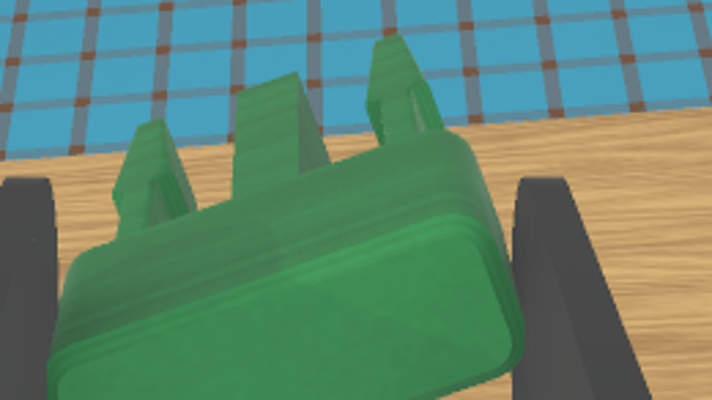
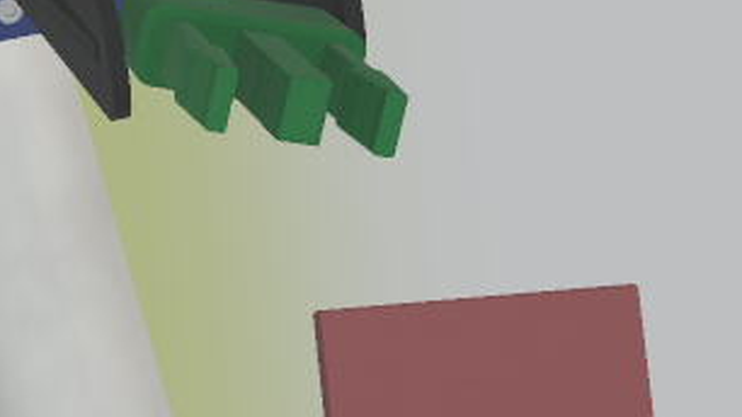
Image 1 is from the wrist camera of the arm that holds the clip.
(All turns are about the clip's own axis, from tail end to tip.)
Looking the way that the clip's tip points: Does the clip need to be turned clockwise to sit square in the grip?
Yes

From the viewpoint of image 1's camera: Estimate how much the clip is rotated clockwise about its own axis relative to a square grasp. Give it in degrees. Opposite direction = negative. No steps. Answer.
-20

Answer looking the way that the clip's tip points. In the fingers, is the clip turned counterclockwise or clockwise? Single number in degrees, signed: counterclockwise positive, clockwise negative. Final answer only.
+20

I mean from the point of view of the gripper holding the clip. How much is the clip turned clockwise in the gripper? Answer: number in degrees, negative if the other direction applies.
-20
